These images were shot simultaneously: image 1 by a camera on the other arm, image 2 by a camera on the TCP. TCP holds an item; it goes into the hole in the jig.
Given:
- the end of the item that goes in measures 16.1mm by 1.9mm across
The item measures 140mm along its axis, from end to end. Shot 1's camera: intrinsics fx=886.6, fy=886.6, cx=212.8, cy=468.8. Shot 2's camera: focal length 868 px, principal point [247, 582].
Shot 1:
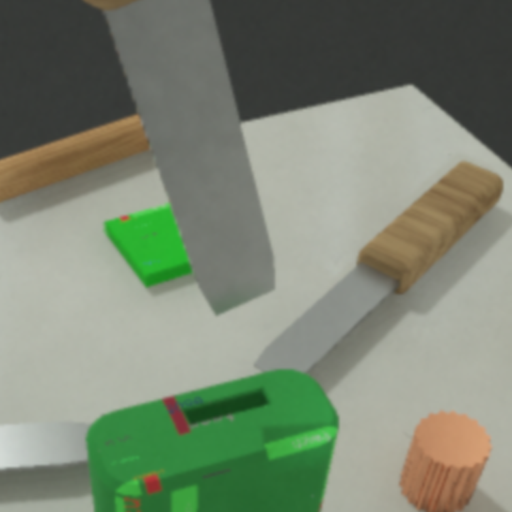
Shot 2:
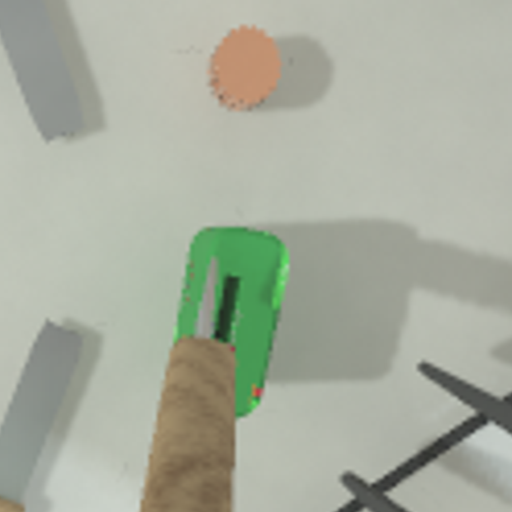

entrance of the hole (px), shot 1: [227, 406]
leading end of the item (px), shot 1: [244, 301]
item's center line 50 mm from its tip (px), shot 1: [177, 74]
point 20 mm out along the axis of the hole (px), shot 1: [231, 337]
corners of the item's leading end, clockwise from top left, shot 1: [214, 313], [273, 287], [275, 289], [216, 316]
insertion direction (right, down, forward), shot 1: [-0.03, 0.63, 0.78]
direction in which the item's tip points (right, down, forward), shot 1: [0.25, 0.60, 0.76]
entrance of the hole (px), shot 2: [227, 309]
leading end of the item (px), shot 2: [208, 283]
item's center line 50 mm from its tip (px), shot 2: [200, 355]
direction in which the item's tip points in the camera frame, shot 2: [0.00, -0.59, 0.80]
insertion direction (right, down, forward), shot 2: [-0.15, -0.38, 0.91]
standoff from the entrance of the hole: 19.8 mm
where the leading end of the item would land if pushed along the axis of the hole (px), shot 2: [200, 279]
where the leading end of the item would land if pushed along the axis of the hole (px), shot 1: [239, 370]

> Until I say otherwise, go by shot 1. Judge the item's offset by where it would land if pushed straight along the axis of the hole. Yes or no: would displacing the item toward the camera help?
Yes

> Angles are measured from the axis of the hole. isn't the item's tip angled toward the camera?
no

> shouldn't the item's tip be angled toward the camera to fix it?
yes

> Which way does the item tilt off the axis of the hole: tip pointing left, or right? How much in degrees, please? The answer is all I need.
right, 16.3°

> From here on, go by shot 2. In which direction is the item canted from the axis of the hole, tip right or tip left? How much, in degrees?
right, 8.1°
